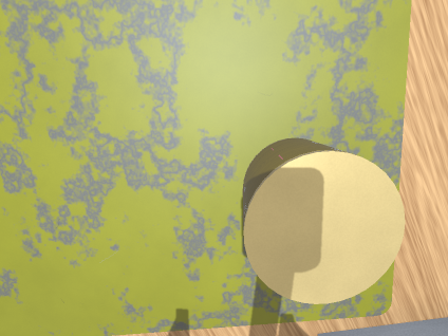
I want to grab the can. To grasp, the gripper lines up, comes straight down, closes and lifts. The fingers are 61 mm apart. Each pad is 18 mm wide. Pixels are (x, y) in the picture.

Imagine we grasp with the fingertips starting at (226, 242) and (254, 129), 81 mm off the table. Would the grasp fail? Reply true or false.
true
